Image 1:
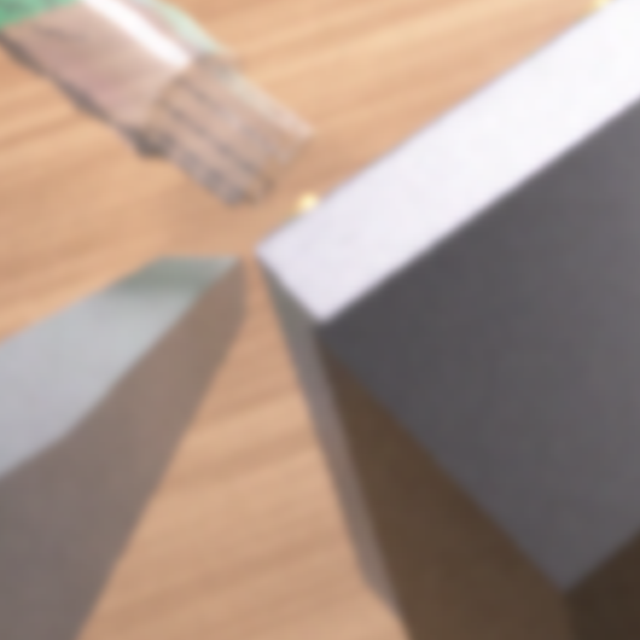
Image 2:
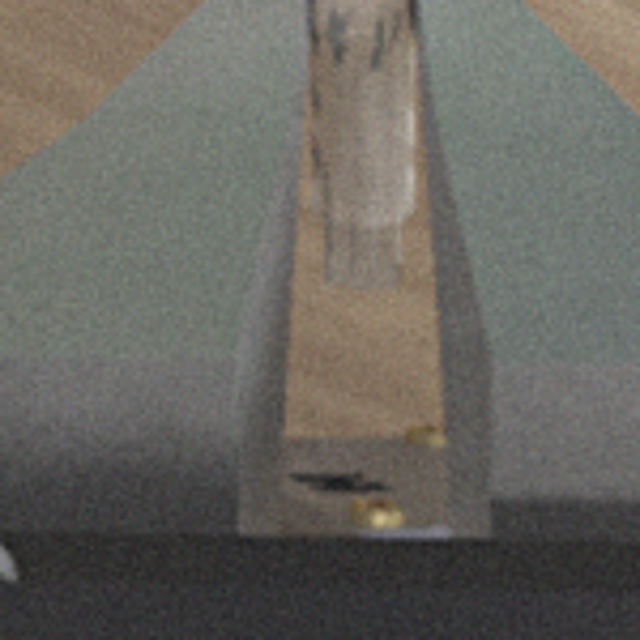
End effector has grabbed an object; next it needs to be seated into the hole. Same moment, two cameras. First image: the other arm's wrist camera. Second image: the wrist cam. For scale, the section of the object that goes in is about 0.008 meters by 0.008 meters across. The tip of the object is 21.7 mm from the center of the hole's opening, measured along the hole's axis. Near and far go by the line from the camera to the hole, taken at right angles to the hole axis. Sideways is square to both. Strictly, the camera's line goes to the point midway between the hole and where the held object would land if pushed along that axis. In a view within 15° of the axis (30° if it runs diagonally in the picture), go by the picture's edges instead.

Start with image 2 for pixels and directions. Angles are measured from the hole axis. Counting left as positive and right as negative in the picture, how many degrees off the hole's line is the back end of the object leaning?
3°
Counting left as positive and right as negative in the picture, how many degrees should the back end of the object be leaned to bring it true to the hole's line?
-3°
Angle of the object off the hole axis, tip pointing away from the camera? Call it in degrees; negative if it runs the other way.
+21
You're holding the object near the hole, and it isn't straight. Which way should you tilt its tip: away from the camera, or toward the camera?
toward
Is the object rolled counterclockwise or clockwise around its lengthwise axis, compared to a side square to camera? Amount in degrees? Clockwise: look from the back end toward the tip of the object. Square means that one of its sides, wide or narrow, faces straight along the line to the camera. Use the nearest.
Hard to tell from this view: somewhere between 28° clockwise and 0°. I'd look again from closer, or from another side.
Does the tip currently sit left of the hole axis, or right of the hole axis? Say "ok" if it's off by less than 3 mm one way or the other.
ok
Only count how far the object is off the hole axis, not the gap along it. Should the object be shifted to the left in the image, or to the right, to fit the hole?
It should be shifted to the left.
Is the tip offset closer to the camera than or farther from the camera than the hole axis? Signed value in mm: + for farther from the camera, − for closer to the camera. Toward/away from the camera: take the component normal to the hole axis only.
+3.5
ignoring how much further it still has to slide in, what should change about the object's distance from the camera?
make it closer
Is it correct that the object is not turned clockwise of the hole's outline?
No
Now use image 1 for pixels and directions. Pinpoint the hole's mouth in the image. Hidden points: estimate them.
(402, 329)
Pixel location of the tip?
(277, 170)
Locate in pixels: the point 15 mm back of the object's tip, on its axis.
(141, 69)
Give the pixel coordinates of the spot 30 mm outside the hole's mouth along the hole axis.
(188, 116)
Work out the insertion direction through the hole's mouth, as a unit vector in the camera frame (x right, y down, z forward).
[0.64, 0.55, -0.53]
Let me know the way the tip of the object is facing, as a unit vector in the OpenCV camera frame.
[0.80, 0.57, -0.19]
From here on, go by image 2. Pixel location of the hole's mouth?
(338, 482)
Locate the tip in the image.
(363, 273)
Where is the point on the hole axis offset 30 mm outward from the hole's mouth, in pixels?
(355, 198)
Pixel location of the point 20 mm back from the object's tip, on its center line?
(362, 102)
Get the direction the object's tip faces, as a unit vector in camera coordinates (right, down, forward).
[0.02, 0.97, 0.23]
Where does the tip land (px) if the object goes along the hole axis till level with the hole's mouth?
(351, 476)
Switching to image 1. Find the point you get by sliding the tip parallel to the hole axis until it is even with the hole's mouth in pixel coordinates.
(435, 326)
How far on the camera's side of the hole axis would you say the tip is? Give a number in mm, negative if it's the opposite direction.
-3.2
